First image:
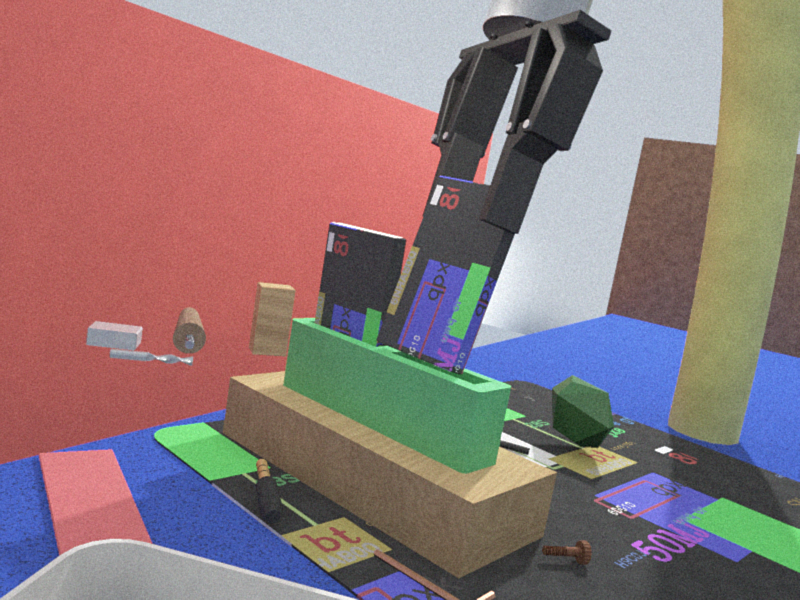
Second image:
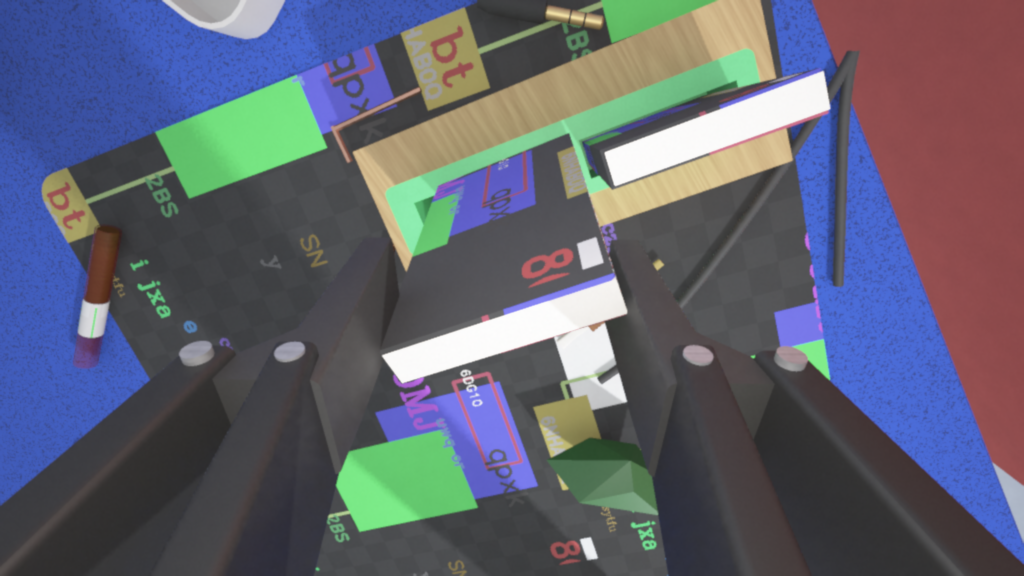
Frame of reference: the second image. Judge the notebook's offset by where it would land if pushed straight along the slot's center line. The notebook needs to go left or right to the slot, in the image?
Left

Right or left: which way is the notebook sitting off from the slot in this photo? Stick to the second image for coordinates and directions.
right

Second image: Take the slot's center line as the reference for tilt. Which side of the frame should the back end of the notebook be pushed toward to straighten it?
Left

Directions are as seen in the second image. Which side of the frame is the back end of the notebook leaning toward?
Right

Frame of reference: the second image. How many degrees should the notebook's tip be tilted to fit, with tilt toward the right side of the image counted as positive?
4°

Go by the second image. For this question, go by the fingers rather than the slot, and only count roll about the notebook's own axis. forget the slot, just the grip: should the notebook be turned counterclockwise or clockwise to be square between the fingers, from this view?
clockwise

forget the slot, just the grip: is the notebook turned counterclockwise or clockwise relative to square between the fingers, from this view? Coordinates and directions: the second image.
counterclockwise

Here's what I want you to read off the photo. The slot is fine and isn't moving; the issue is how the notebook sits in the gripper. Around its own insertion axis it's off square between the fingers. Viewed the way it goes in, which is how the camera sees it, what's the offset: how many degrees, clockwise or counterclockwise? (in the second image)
23 degrees counterclockwise

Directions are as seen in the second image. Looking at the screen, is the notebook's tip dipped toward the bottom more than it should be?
No

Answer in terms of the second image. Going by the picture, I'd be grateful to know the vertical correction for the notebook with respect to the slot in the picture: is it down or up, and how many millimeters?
Down, 10 mm
